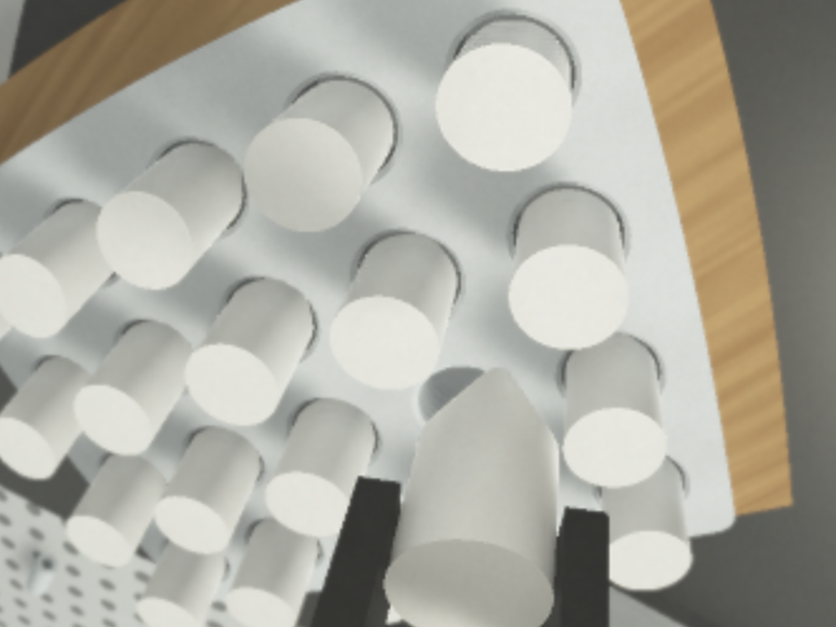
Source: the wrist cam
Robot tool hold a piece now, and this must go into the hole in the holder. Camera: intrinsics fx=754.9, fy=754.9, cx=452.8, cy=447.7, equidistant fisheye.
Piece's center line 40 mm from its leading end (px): x=474, y=551
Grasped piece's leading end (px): x=498, y=380
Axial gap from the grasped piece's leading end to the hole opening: 41.2 mm
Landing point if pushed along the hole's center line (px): x=513, y=272
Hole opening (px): x=464, y=408
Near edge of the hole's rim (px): x=470, y=370
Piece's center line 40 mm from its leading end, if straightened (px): x=473, y=551
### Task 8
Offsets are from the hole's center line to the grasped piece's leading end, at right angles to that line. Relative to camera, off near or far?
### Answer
Near
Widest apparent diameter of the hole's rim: 96 px
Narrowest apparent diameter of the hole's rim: 74 px
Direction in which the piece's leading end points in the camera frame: [0.13, -0.66, 0.74]
